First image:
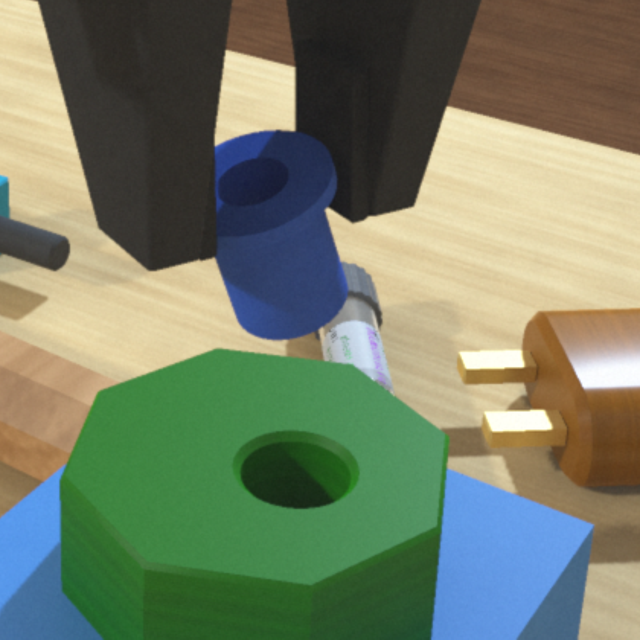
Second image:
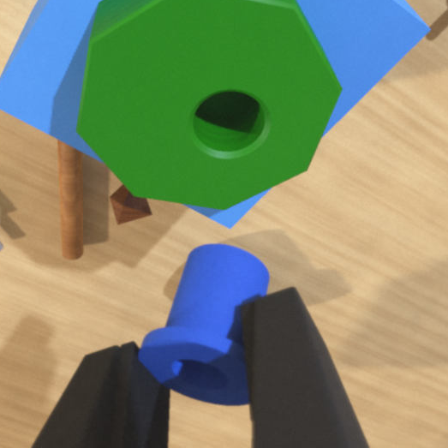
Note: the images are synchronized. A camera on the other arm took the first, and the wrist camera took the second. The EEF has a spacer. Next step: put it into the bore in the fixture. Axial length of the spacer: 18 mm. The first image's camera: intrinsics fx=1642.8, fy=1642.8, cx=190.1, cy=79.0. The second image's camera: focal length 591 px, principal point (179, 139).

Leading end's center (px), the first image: (291, 298)
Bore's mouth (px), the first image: (295, 468)
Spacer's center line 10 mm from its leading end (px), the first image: (270, 235)
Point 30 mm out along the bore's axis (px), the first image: (306, 269)
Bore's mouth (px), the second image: (229, 125)
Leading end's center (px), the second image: (227, 269)
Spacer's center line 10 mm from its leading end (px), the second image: (213, 323)
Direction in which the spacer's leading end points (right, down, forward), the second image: [0.28, -0.68, 0.68]
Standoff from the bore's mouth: 30.8 mm
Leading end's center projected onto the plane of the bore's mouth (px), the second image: (215, 158)
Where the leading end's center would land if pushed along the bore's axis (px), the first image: (281, 508)

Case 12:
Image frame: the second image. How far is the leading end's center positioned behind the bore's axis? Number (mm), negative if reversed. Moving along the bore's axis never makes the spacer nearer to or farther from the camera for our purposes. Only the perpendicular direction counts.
7.7

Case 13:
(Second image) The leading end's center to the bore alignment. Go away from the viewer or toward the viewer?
Toward

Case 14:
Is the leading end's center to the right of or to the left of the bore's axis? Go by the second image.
Left

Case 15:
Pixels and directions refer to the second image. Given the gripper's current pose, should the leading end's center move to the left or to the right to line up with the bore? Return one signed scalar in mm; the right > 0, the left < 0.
3.8

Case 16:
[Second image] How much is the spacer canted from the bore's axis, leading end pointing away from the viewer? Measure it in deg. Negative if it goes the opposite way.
-7

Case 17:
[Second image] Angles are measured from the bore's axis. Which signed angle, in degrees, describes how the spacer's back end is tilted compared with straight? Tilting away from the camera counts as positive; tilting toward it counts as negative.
+7°

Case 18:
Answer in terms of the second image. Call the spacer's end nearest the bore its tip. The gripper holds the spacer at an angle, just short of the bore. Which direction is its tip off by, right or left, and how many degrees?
Right, 18 degrees

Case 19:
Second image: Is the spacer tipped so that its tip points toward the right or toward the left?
Its tip points toward the right.
